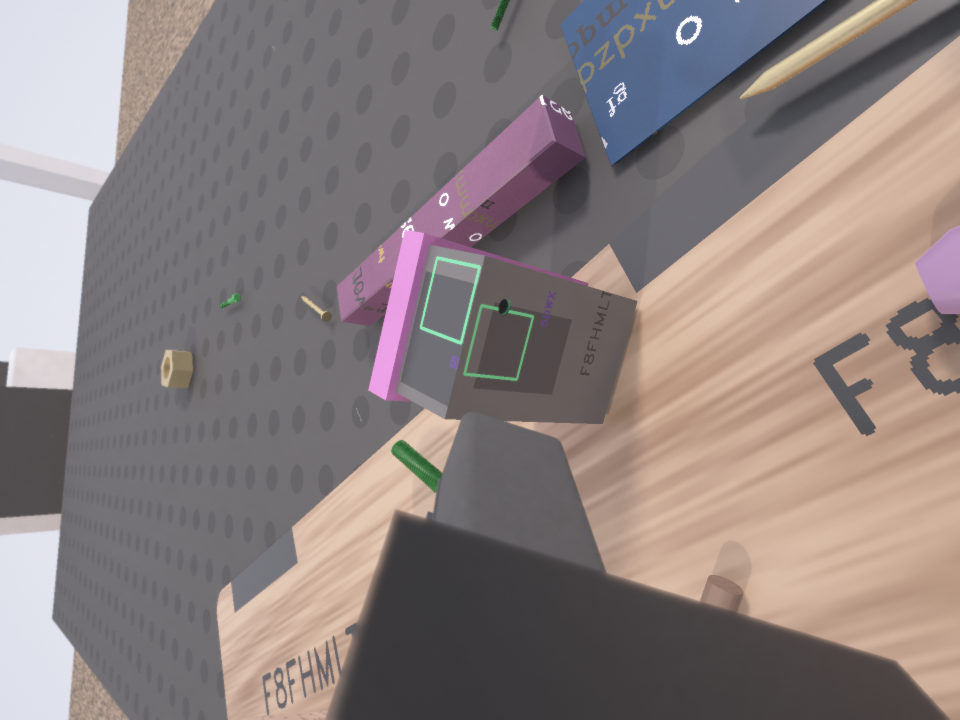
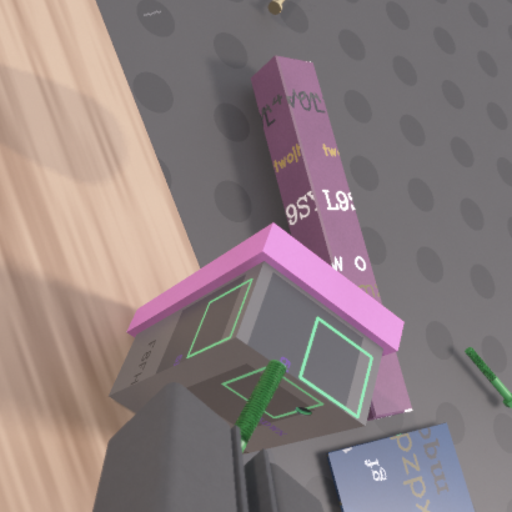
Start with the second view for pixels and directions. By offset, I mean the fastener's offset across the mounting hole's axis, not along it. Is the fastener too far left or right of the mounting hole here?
left
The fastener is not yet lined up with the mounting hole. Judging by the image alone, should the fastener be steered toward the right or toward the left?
Toward the right
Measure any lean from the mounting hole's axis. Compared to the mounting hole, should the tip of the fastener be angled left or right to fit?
Left.
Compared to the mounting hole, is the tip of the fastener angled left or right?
Right.
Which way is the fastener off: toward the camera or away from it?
Toward the camera, 36.5 mm.
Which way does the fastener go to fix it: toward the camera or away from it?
Away from the camera, 36.5 mm.
